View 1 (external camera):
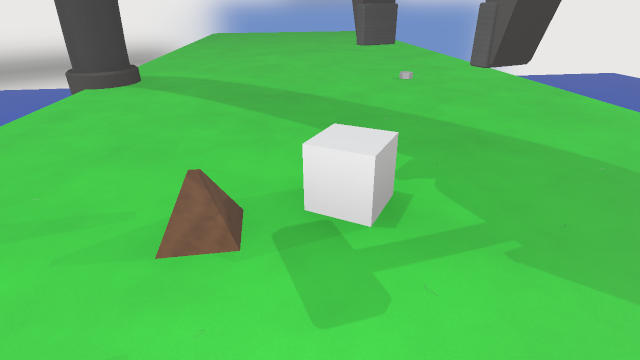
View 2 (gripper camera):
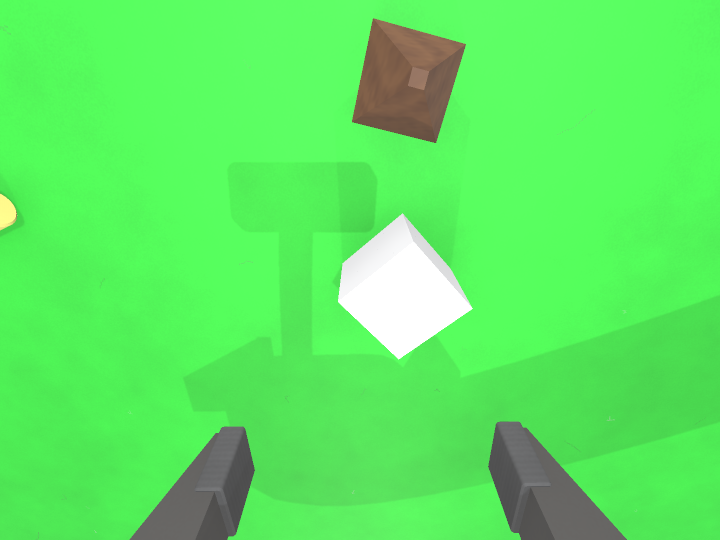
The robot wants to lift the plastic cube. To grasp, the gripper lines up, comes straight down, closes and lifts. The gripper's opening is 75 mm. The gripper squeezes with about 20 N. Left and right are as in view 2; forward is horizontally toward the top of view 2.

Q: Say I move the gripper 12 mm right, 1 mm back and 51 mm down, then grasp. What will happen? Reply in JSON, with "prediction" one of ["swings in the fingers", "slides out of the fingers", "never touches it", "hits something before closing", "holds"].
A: {"prediction": "slides out of the fingers"}

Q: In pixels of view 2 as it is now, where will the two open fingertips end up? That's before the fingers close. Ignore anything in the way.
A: (310, 350) and (479, 346)
